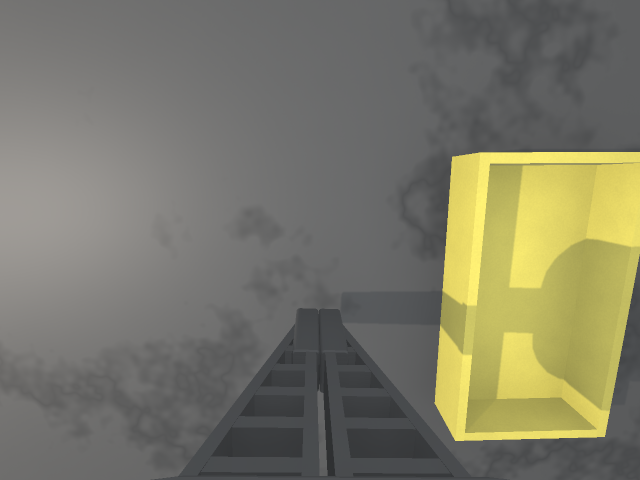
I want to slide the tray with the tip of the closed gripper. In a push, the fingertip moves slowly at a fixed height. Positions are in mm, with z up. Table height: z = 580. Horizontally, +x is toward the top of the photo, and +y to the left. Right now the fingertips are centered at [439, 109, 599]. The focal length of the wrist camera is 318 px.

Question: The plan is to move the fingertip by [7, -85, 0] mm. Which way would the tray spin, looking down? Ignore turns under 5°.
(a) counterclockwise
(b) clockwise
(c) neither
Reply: c
